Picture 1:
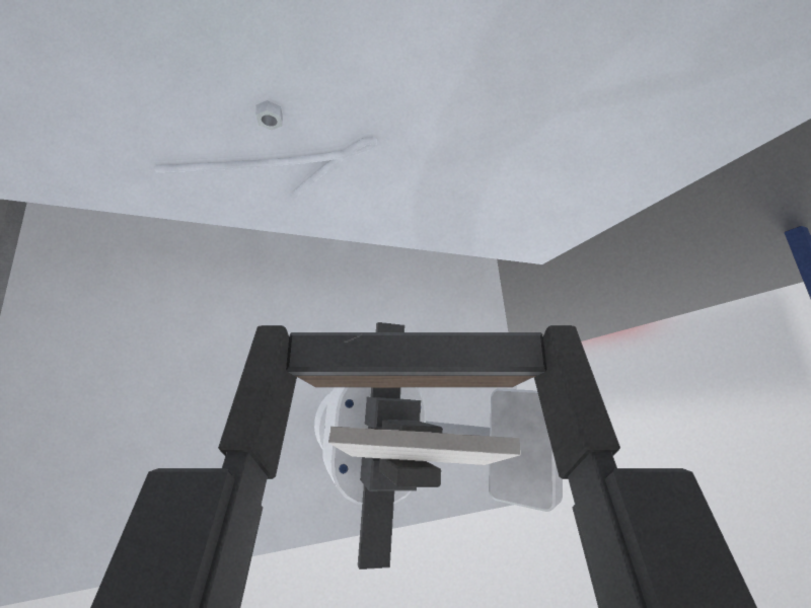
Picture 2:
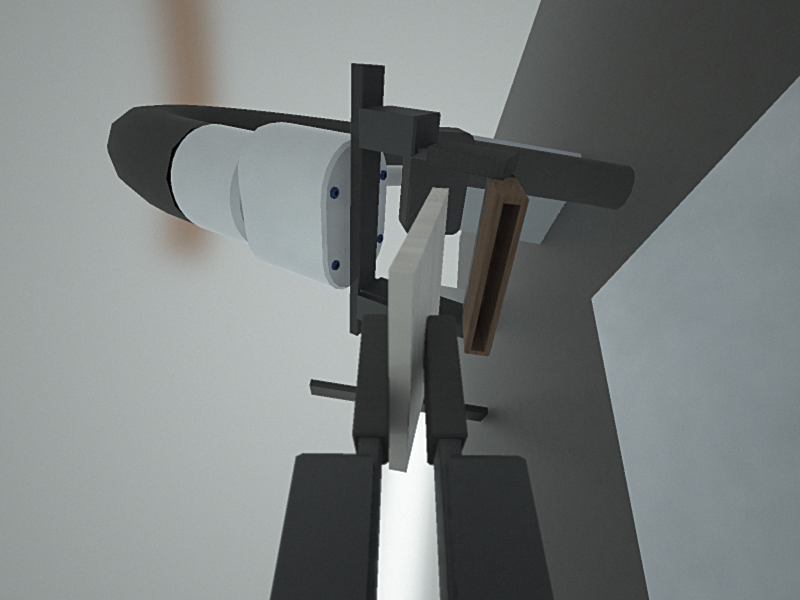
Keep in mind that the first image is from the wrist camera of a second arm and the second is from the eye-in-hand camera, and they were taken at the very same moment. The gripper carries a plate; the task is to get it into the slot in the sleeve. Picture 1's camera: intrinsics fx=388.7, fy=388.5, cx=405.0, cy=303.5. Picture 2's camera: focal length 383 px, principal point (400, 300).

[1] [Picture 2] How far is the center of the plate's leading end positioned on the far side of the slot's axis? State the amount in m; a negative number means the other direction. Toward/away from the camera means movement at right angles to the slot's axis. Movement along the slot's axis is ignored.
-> -0.008

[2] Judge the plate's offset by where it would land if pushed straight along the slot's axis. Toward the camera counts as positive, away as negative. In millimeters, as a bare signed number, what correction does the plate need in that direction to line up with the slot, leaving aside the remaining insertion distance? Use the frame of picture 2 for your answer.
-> -8

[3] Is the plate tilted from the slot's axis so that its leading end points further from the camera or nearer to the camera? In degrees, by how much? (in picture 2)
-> 1° further

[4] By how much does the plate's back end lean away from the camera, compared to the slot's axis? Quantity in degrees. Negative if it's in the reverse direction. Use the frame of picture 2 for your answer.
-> -1

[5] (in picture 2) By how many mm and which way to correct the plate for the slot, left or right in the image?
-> 20 mm right

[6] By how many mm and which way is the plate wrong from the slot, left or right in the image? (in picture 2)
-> 20 mm left

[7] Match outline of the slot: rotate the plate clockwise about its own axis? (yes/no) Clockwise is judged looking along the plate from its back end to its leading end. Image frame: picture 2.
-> Yes

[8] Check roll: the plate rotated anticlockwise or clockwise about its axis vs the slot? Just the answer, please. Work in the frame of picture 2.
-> Anticlockwise

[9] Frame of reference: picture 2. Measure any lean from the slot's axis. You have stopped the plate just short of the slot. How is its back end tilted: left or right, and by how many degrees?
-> Left, 6°

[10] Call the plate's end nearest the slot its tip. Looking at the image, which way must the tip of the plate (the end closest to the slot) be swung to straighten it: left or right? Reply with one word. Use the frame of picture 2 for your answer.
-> left
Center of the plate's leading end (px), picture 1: (424, 440)
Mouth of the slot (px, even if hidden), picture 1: (413, 371)
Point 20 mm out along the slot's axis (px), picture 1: (412, 380)
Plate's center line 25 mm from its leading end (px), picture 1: (421, 447)
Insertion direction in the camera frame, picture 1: [0.00, -0.33, -0.95]
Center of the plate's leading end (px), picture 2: (434, 272)
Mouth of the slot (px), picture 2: (492, 286)
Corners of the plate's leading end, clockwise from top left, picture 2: (432, 187), (448, 188), (436, 340), (423, 338)
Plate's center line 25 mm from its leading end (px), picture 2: (423, 309)
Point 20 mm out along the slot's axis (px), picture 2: (499, 317)
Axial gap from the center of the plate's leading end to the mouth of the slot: 0.001 m
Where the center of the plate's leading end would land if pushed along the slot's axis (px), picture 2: (434, 271)
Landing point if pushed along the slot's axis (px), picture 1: (424, 440)

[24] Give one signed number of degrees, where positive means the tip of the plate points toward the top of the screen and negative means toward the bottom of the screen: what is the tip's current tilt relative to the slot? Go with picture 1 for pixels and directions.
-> 6
